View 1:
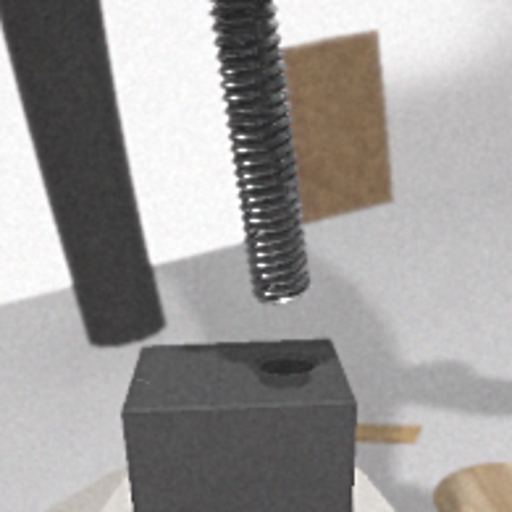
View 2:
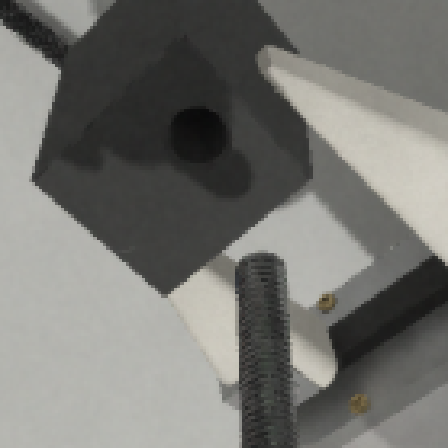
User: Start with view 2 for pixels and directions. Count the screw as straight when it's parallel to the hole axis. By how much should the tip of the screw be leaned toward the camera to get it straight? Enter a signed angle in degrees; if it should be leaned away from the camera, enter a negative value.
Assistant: -12.4°
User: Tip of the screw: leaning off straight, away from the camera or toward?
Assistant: Toward
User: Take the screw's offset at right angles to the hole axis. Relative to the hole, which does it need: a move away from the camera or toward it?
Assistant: toward
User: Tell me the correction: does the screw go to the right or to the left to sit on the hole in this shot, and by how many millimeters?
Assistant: To the left, 10 millimeters
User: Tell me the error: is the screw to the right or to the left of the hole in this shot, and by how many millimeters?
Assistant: To the right, 10 millimeters
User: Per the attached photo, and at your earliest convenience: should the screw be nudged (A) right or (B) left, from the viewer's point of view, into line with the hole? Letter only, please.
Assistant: B
